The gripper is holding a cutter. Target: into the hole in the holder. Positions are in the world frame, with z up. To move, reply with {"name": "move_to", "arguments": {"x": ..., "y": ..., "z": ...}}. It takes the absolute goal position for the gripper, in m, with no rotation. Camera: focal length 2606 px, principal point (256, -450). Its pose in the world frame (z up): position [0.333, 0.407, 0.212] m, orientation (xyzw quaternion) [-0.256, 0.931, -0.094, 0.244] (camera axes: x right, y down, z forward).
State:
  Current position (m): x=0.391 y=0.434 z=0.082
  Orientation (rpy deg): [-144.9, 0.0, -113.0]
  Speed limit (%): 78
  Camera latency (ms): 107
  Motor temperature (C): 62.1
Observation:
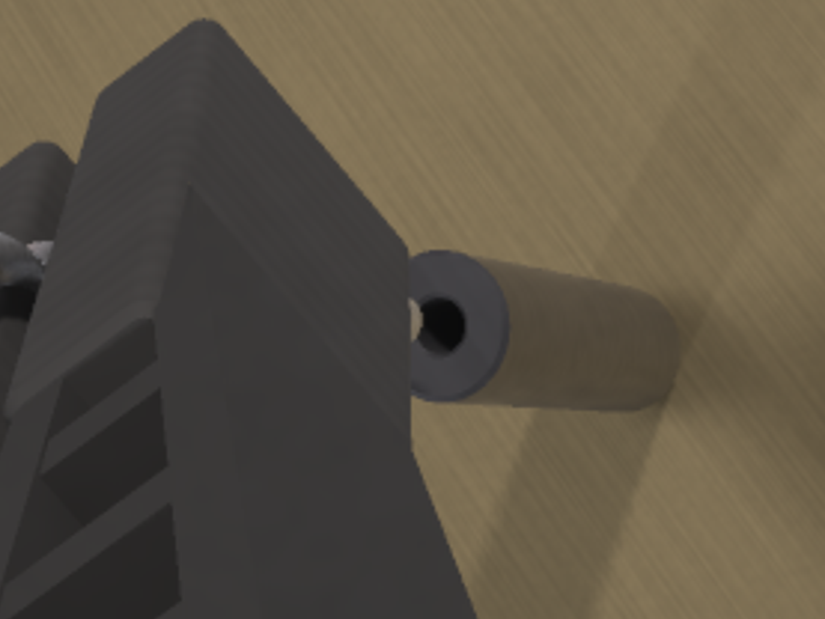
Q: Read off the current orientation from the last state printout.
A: [-144.9, 0.0, -113.0]
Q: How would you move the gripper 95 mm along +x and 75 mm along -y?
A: {"name": "move_to", "arguments": {"x": 0.486, "y": 0.359, "z": 0.082}}
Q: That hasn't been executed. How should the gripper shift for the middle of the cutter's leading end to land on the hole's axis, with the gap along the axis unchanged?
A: {"name": "move_to", "arguments": {"x": 0.391, "y": 0.434, "z": 0.082}}
